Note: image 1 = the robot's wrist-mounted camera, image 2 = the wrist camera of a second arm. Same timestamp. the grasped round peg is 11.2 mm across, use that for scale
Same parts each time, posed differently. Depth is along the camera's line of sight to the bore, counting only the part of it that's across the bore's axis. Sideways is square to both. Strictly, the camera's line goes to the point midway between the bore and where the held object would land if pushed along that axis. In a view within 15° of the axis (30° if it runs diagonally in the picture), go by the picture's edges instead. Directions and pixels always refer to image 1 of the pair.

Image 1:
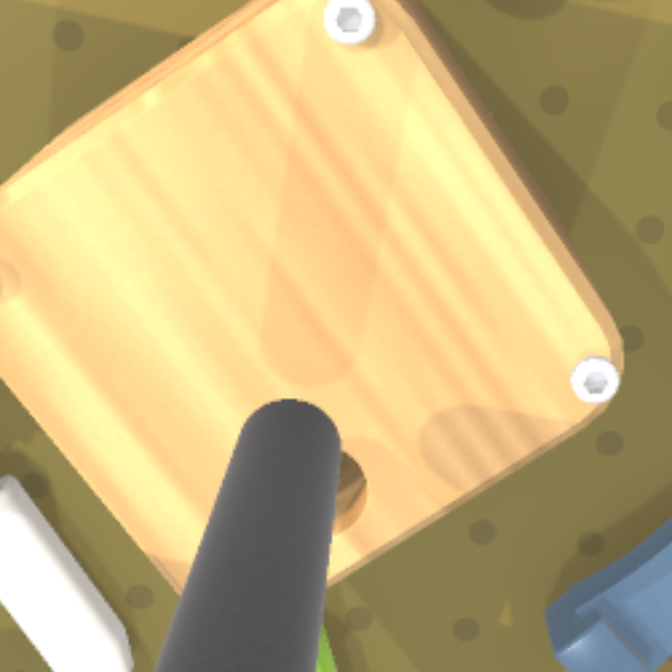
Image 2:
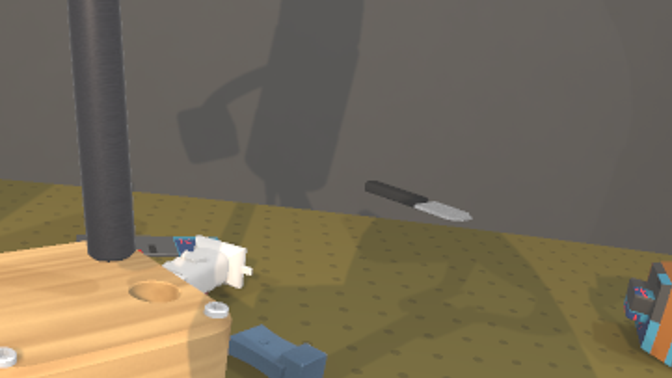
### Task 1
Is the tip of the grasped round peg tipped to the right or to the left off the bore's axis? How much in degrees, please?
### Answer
right, 1.7 deg

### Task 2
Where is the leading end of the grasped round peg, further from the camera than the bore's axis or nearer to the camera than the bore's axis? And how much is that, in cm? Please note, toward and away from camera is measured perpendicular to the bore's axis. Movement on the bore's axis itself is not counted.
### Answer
nearer, 1.0 cm

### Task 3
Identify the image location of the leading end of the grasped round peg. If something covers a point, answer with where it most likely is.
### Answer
[290, 446]

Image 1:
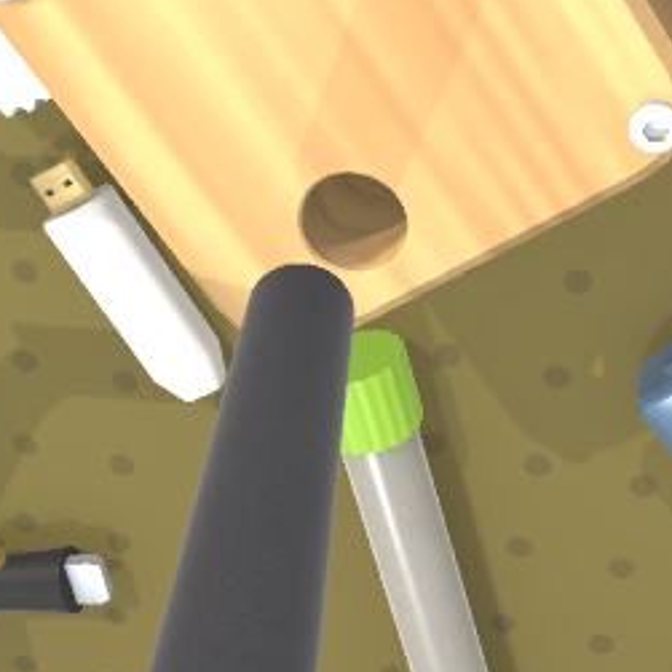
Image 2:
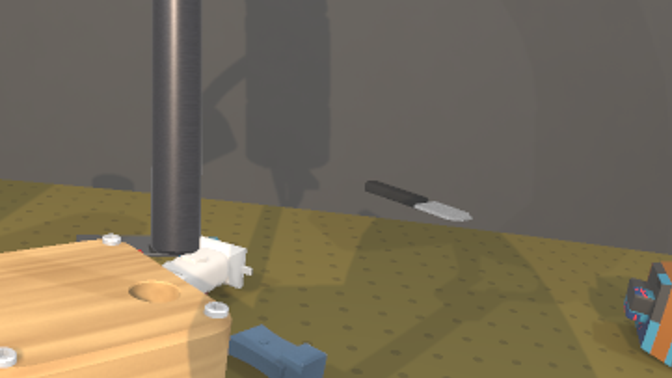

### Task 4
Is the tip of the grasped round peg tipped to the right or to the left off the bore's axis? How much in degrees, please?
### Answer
left, 6.6 deg

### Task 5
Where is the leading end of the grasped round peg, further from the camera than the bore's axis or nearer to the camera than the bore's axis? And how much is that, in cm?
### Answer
further, 0.5 cm

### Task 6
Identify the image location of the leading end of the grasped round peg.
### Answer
[301, 307]
